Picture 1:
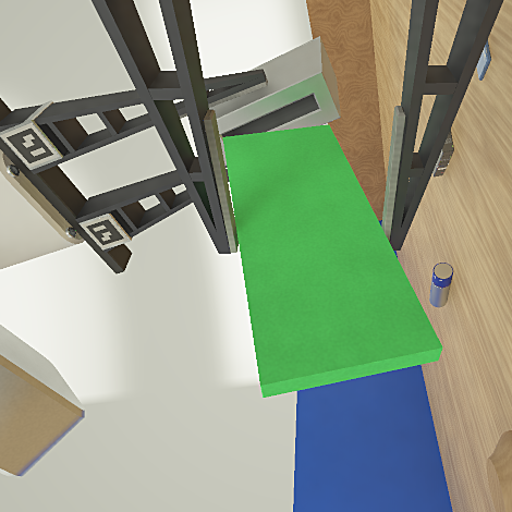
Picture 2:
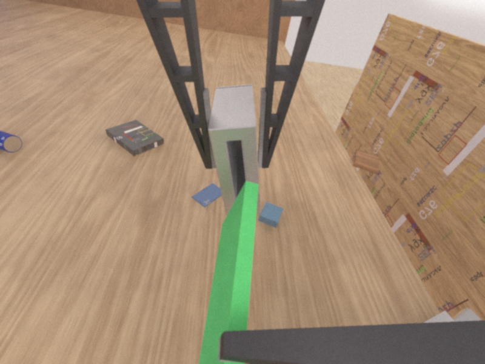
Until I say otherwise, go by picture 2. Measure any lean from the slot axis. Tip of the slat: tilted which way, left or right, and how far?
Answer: 6° to the right
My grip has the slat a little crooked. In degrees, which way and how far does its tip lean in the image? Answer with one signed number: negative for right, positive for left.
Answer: -6°
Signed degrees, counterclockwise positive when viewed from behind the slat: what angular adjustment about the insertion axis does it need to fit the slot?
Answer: +23
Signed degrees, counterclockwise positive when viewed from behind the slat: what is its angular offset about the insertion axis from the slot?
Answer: -23
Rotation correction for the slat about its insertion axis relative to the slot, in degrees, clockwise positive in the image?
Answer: -23
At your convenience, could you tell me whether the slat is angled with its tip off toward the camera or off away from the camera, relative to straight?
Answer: Toward
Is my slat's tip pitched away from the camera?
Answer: No.
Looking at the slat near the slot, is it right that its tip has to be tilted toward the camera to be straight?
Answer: No
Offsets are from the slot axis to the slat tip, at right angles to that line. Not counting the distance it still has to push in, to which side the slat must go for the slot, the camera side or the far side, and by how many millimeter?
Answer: To the camera side, 4 mm.
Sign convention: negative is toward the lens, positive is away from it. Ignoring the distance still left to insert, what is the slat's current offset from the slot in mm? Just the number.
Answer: 4
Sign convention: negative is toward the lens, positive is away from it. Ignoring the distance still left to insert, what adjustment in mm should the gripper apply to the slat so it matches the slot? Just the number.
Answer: -4
